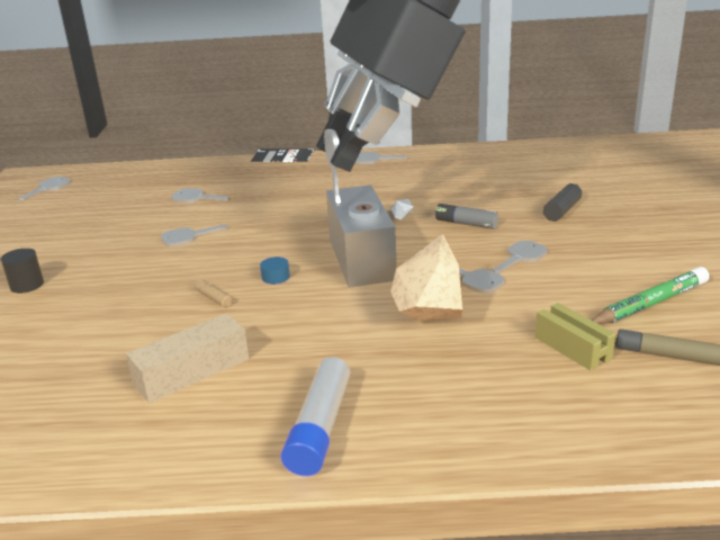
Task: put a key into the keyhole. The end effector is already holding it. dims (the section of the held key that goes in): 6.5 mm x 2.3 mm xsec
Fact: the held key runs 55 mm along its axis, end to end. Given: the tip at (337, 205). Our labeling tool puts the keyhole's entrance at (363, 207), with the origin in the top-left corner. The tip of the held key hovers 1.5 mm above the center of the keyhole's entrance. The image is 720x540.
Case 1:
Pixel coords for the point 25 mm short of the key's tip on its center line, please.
(334, 172)
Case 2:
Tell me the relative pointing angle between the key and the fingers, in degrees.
31.8°
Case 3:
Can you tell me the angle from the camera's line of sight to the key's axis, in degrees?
75.4°
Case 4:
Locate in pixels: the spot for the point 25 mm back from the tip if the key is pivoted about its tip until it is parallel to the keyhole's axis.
(335, 173)
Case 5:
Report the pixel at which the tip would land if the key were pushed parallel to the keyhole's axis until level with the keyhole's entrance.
(337, 207)
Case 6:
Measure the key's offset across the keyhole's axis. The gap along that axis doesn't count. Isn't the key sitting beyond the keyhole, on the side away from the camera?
Yes
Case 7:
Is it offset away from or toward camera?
Away
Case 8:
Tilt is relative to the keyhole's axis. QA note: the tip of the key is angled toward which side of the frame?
Right
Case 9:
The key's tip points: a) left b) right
b
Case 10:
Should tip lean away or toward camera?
away
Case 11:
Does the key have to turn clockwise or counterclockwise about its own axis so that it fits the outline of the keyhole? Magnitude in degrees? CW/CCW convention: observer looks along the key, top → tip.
Can't tell exactly from this view: probably between 18.0° clockwise and 41.0° counterclockwise. I'd look again from closer, or from another side.
